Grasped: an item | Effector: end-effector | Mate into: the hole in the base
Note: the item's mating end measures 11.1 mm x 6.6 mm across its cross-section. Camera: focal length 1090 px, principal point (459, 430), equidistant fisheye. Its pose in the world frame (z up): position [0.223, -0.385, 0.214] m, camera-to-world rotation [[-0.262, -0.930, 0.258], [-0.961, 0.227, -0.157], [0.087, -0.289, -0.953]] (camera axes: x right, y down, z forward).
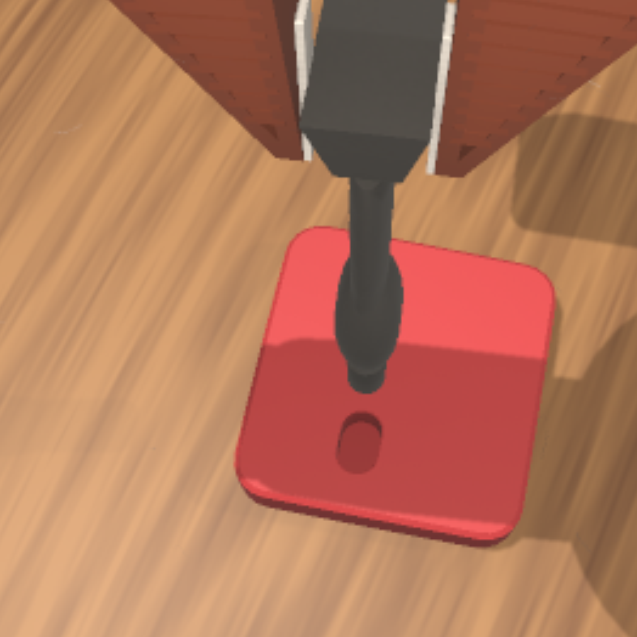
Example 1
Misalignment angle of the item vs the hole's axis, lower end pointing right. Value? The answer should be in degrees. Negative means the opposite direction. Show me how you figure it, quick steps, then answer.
Lower end at (367, 365)
50 mm back along its center line: (370, 235)
If it were straight, that would be at (370, 235)
The difference has a component of 0.0 px left
At about 7.56 px/mm, that's 0.0 / 7.56 = 0.0 mm
Its back end leans asin(0.0 / 50) = 0° that way
Final answer: 0
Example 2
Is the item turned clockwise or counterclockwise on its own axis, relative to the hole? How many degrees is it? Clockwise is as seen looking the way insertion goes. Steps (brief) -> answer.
Across its lower end, its midline runs from (349, 363) to (385, 367)
Matched to the hole, that would run from (350, 361) to (385, 368)
So it's rolled about 5° counterclockwise
Final answer: 5° counterclockwise
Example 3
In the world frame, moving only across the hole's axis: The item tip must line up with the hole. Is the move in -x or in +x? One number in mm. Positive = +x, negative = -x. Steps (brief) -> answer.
Move right ≈ -1.4 mm, along [-0.25, -0.97, 0.00]
Move away from the camera ≈ -6.5 mm, along [0.97, -0.25, 0.00]
x: -1.4 × -0.25 + -6.5 × 0.97 = -6.0 mm
Final answer: -6.0
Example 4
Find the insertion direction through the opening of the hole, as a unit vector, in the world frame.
[0.00, 0.00, -1.00]
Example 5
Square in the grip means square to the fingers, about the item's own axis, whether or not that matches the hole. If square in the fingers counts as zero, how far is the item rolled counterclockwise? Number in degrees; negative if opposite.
0
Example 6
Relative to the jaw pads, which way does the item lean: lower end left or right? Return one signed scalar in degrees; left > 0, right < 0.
0
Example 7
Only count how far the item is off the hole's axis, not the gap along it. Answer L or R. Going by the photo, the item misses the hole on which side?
R
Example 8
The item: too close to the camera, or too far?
Too far
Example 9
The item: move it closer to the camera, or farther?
Closer
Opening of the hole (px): (359, 441)
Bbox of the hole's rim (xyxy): [336, 411, 381, 472]
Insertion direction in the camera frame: [-0.09, 0.29, 0.95]
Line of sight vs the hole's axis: 16°
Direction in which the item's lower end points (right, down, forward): [-0.09, 0.29, 0.95]
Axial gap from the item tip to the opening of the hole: 25.5 mm
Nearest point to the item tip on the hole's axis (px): (359, 400)
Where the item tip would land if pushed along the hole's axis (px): (366, 409)
